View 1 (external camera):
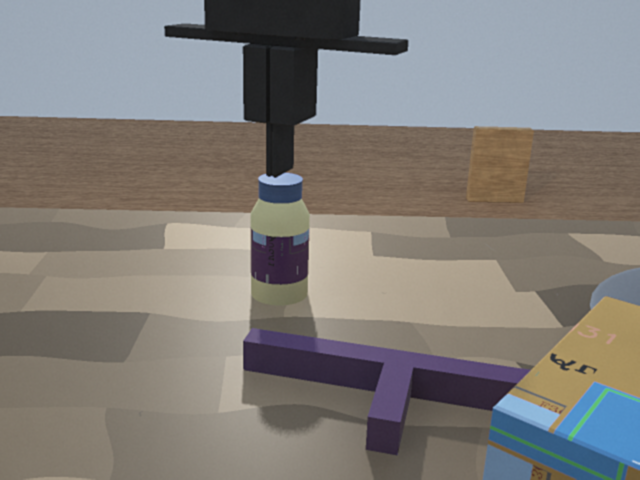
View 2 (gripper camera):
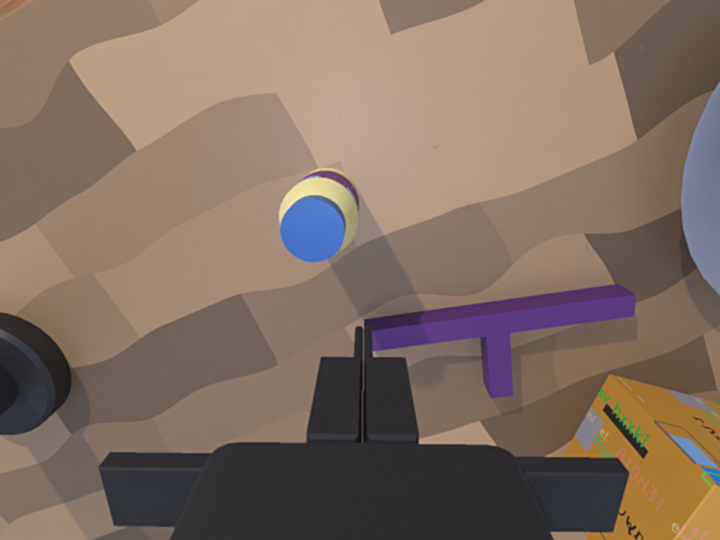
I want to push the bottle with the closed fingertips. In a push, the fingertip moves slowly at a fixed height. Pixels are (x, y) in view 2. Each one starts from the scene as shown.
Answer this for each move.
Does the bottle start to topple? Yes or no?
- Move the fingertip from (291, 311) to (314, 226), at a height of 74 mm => Yes
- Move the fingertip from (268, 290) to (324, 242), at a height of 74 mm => Yes
